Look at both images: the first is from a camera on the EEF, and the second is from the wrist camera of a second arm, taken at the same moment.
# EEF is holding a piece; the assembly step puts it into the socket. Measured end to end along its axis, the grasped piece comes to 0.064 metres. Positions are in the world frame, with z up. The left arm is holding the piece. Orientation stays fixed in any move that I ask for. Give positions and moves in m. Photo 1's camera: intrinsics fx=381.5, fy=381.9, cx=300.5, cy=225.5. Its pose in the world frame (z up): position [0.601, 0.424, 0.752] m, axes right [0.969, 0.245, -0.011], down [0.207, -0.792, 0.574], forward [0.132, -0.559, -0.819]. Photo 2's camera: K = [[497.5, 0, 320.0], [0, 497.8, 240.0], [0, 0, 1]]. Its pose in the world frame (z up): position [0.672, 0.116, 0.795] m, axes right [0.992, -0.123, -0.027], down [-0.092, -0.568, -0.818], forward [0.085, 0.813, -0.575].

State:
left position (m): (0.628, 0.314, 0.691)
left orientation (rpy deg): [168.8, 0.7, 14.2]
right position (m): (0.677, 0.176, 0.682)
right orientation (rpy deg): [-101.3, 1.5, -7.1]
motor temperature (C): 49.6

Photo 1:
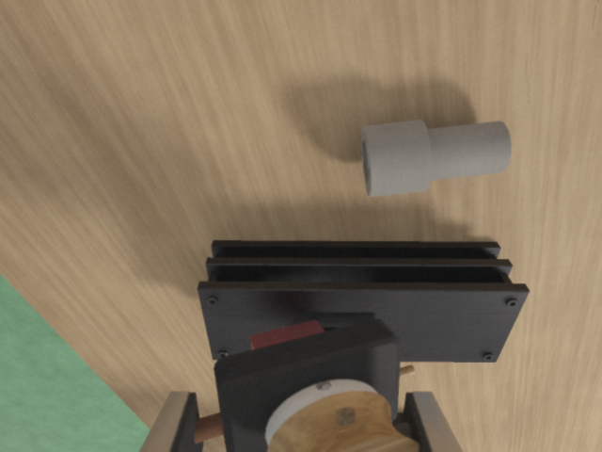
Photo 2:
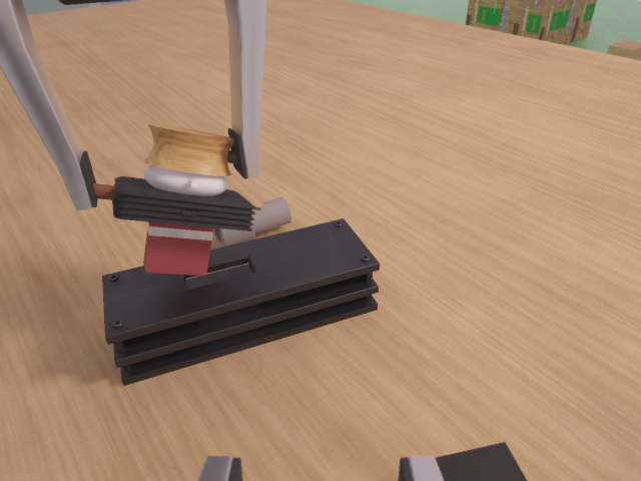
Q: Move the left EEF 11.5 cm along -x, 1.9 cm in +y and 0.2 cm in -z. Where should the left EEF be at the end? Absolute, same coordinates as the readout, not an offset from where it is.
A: (0.513, 0.333, 0.689)
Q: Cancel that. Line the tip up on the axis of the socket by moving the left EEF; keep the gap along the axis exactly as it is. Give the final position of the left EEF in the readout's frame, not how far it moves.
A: (0.647, 0.319, 0.691)
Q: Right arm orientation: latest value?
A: [-101.3, 1.5, -7.1]
